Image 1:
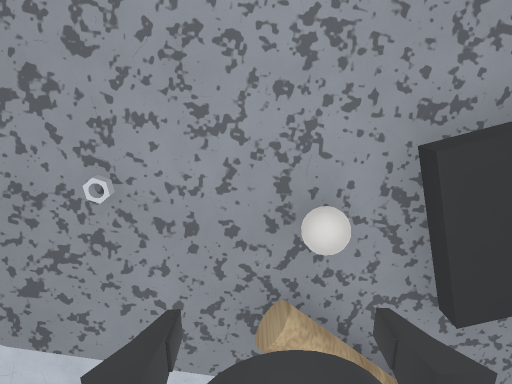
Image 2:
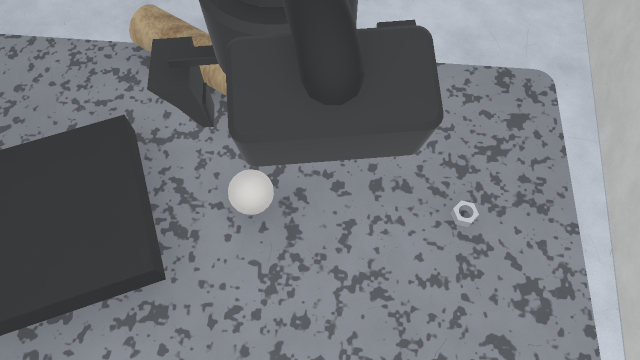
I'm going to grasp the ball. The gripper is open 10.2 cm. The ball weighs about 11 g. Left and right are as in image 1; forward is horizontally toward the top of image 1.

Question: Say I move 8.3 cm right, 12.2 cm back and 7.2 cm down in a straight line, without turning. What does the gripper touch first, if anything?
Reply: The rod
